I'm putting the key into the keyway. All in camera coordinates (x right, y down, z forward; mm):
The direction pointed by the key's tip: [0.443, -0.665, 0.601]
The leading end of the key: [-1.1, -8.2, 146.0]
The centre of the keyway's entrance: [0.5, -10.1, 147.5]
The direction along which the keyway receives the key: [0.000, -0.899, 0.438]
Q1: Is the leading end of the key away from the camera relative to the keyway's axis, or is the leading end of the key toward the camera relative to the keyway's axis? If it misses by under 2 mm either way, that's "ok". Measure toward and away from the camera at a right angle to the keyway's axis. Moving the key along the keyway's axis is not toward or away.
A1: ok

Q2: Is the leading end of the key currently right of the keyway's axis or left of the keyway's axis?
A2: Left

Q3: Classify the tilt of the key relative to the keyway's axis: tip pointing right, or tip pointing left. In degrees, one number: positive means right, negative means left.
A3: 26.4

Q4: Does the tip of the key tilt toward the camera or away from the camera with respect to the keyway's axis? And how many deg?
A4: Away, 16.1 degrees
